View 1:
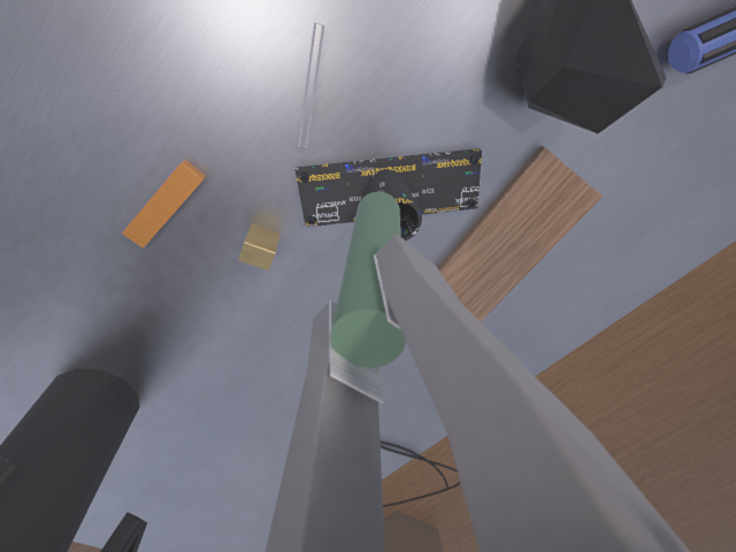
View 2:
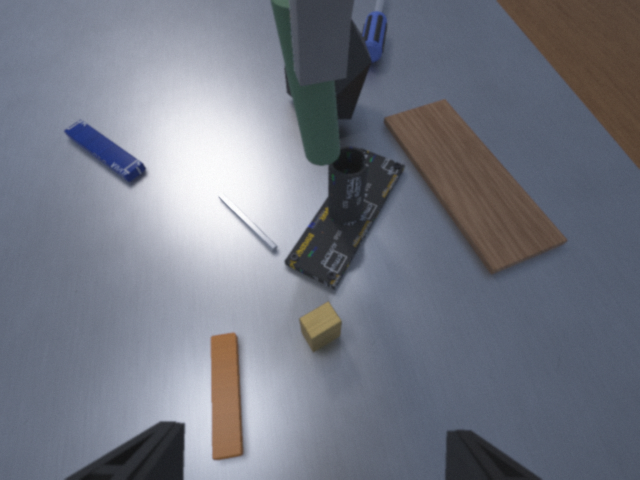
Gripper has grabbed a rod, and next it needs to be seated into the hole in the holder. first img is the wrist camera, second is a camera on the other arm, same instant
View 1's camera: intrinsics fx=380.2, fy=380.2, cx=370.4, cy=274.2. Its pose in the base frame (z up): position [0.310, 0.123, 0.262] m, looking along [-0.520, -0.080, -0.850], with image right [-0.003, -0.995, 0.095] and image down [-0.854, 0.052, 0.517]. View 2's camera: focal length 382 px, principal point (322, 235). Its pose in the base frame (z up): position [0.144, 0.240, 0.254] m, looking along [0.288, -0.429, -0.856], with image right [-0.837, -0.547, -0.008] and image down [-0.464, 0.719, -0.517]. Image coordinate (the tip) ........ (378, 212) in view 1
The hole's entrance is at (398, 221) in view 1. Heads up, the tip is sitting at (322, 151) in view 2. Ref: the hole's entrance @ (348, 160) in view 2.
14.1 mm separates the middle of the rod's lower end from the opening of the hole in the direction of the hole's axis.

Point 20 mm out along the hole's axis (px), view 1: (404, 236)
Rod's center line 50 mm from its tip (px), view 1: (374, 258)
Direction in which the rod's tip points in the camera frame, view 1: [0.05, -0.51, 0.86]
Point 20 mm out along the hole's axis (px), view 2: (350, 138)
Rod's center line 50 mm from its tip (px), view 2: (312, 89)
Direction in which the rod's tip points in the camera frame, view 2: [0.09, 0.41, 0.91]
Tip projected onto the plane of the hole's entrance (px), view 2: (322, 166)
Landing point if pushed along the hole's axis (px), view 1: (375, 202)
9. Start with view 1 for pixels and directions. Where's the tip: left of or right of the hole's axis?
Left
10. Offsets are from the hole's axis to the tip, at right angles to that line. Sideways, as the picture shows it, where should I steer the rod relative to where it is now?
Further right
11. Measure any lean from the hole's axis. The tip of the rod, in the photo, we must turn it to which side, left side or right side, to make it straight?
left
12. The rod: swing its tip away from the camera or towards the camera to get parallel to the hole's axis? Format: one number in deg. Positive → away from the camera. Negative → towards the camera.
-3
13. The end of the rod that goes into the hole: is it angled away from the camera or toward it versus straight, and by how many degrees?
Away from the camera, 3°
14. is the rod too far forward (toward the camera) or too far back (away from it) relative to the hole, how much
too far forward, 15.4 mm
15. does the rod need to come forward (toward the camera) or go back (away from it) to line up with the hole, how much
back, 15.4 mm
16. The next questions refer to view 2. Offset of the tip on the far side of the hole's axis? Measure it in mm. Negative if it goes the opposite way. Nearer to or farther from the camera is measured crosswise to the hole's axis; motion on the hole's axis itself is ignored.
-5.4
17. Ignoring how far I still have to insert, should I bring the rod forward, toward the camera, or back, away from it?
I should bring it back.
